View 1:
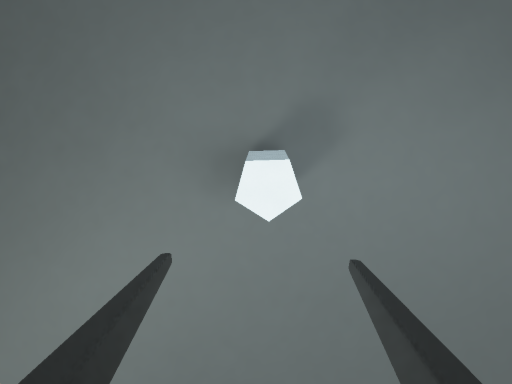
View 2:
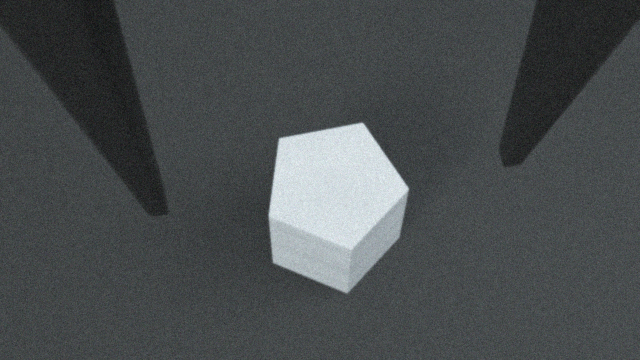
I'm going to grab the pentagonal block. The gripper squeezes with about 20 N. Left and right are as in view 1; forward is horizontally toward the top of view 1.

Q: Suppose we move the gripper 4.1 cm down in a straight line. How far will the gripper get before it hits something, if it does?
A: All the way
